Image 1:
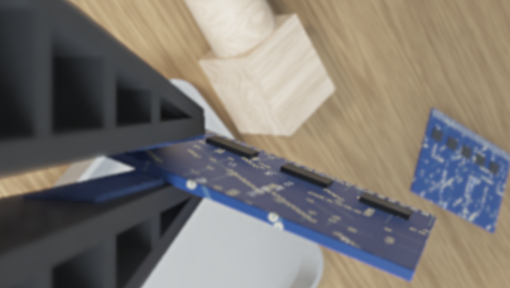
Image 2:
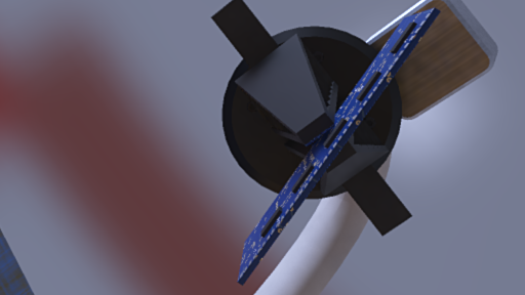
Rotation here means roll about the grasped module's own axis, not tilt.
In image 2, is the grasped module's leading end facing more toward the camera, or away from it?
Toward

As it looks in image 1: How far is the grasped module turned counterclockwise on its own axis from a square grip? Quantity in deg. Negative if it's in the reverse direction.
-19.0
